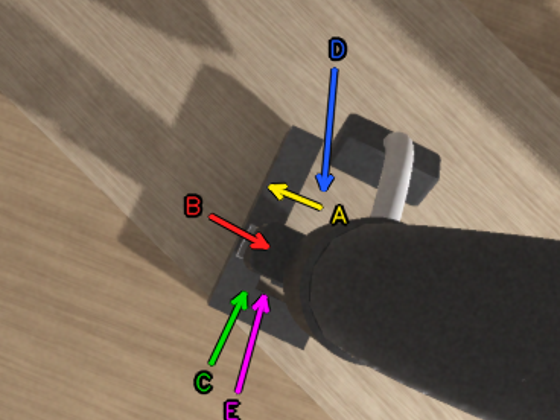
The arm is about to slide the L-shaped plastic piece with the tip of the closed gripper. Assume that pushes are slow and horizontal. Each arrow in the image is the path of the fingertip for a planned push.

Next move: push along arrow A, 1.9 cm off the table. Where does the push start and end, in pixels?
From (320, 207) to (271, 187)

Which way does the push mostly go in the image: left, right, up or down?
left

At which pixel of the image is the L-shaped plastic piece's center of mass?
(266, 247)

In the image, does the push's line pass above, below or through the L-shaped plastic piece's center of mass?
Above it

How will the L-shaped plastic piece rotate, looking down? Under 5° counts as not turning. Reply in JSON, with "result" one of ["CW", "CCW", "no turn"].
{"result": "CCW"}
